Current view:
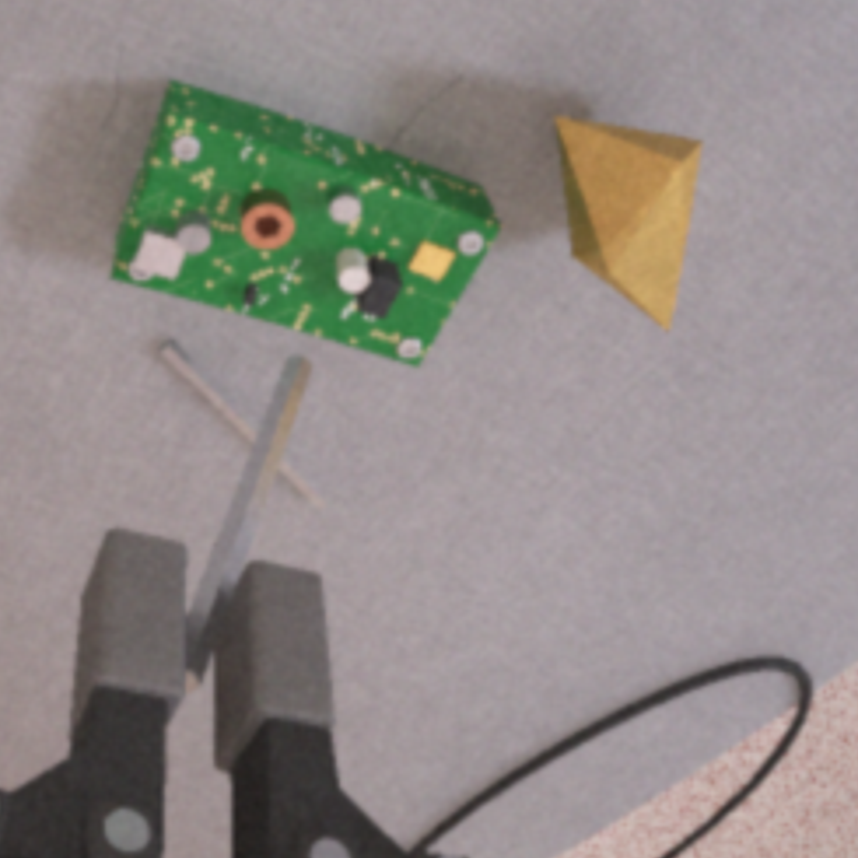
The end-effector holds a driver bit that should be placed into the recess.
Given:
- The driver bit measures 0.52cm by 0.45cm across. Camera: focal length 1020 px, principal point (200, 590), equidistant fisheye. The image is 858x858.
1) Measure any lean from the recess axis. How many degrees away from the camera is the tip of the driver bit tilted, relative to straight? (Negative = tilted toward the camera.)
6.2°
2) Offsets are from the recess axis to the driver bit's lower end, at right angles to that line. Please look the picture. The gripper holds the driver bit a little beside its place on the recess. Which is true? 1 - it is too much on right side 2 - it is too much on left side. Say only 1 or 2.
1
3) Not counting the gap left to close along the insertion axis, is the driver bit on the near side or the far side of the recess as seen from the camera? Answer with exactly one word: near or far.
far
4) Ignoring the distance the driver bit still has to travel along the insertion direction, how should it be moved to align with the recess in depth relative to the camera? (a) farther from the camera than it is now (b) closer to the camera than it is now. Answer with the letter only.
b
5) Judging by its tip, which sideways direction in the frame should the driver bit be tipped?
Left
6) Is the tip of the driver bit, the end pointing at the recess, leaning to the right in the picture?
Yes
